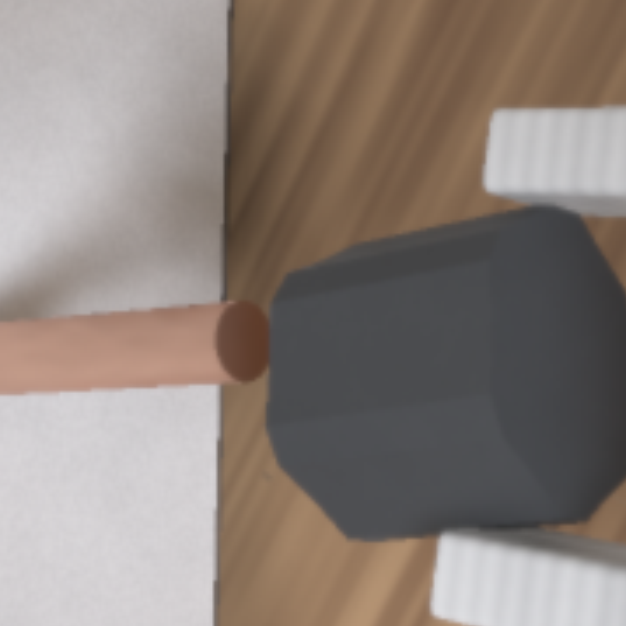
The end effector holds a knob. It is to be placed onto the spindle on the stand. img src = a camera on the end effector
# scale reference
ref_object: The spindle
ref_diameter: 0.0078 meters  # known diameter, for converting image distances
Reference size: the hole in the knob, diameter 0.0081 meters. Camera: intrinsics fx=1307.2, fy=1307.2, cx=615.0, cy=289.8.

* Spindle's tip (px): (244, 341)
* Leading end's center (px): (360, 390)
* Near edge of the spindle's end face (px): (215, 342)
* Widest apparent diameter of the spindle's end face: 82 px
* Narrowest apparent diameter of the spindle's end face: 58 px
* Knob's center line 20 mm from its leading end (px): (553, 360)
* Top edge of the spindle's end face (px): (242, 300)
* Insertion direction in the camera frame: [-0.89, 0.07, 0.45]
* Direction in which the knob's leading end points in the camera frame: [-0.89, 0.16, 0.44]
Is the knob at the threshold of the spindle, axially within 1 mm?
No
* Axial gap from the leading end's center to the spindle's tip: 1.28 cm
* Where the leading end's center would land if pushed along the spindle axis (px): (251, 395)
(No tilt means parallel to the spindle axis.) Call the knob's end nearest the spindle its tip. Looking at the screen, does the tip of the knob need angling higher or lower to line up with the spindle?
Higher
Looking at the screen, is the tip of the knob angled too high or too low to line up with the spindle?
Too low
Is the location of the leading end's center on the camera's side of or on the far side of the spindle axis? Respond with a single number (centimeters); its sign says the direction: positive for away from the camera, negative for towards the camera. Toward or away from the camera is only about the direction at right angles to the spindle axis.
0.05
